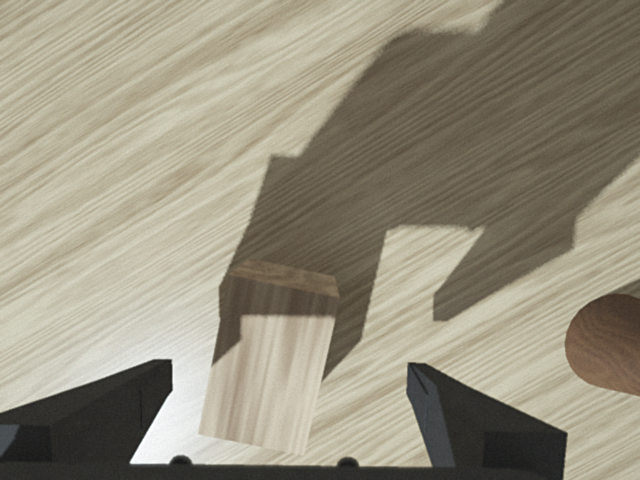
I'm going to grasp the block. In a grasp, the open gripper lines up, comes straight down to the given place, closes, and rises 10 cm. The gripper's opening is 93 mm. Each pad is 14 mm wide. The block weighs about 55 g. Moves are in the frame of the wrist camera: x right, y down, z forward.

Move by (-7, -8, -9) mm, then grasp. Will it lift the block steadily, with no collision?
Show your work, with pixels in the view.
Open fingertips: (144, 363) and (395, 366)
Their height above the table: 34 mm
Way in: clear.
The fingers overlap it by 3 mm from their tips.
Width at the pads: 42 mm
Once gripped, the pads press on it about 10° from head-on.
Weight: about 55 g
Center of mass: (274, 346), 1 mm horizontally from the middle of where it's gripped
The pads can hold that.
Answer: Yes.
